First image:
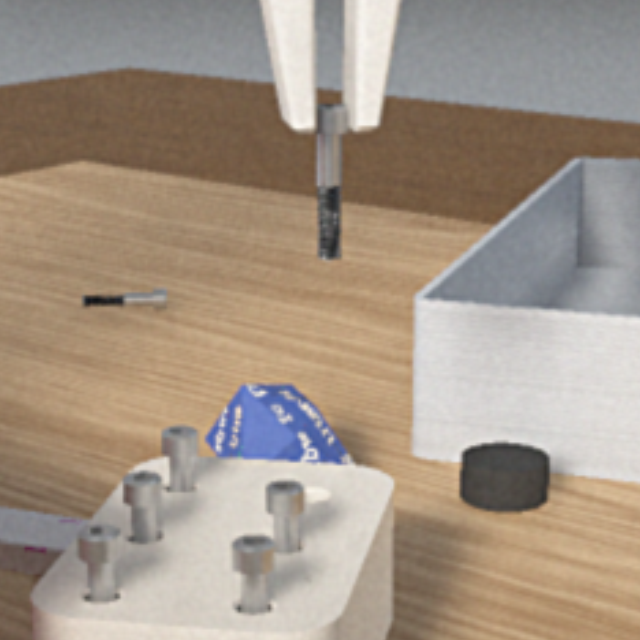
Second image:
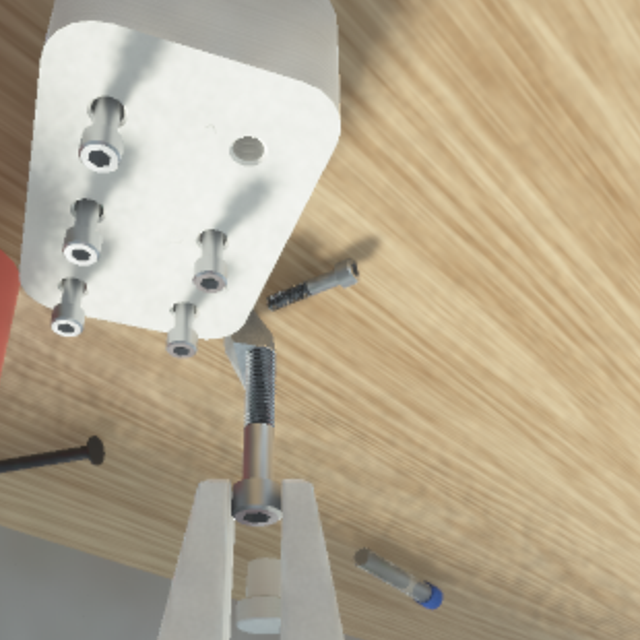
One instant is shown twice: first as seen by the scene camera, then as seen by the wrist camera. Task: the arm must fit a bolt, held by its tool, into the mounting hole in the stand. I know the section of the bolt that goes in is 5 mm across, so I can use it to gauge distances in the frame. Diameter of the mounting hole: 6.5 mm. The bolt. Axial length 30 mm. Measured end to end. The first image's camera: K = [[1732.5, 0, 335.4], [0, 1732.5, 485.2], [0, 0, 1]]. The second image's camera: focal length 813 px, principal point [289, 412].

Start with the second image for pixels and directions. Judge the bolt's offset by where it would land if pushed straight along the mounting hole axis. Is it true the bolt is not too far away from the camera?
Yes

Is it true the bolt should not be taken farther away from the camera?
No

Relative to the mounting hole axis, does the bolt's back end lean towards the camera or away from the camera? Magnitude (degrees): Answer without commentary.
0°

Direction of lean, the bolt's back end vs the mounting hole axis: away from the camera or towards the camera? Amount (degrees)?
0°

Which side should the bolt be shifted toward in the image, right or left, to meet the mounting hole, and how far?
Left, 4 mm
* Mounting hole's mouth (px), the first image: [312, 494]
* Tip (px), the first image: [329, 258]
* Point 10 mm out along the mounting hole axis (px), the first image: [312, 449]
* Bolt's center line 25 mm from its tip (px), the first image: [329, 131]
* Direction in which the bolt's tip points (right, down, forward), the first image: [0.00, 0.94, 0.35]
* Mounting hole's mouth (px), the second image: [248, 151]
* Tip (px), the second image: [261, 353]
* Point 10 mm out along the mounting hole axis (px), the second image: [246, 187]
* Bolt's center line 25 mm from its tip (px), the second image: [257, 488]
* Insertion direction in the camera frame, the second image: [0.01, -0.87, 0.50]
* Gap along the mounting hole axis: 50 mm
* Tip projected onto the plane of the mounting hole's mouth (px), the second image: [267, 146]
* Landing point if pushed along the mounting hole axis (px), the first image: [329, 491]
